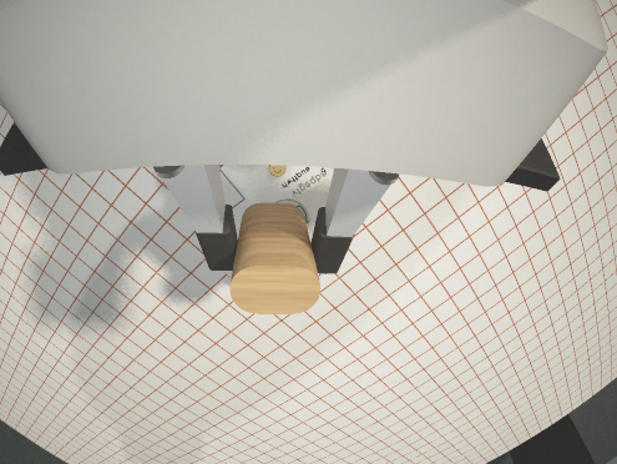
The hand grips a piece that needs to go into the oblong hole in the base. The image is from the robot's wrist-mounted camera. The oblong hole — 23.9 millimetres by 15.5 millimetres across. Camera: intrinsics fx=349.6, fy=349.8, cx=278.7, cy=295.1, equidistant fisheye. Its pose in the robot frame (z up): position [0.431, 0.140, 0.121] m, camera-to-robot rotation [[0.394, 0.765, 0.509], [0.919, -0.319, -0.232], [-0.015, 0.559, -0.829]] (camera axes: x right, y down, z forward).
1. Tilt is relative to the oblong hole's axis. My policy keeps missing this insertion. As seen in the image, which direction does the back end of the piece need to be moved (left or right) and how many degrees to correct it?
Left, 2 degrees

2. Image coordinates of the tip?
[273, 222]

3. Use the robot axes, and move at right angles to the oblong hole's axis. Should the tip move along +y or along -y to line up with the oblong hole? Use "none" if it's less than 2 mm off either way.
none

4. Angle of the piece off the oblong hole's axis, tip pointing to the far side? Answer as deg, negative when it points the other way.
-1

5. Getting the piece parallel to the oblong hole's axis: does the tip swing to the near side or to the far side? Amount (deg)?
1 degree to the far side

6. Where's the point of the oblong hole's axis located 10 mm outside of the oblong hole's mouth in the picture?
[277, 237]

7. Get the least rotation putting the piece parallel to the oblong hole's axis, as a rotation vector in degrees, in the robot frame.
[2, -2, 0]

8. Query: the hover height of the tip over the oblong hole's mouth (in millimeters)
4.4

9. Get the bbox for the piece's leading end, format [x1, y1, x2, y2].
[241, 202, 304, 240]

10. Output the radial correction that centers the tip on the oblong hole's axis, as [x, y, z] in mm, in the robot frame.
[4.0, 0.2, 0.0]

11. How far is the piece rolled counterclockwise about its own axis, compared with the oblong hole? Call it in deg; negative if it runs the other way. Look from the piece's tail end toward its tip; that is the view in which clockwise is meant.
-38

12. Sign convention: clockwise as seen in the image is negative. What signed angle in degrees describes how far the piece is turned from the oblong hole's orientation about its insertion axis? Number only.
-38

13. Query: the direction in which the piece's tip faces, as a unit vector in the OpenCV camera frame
[-0.03, -0.57, 0.82]

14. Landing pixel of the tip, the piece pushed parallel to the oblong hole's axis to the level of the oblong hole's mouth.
[273, 217]

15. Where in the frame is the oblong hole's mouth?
[278, 226]

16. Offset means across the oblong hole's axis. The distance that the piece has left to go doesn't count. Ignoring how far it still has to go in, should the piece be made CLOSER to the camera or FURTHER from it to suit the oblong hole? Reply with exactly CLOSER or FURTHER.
FURTHER

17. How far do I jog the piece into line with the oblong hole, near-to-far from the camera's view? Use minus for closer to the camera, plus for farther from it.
+3.5 mm
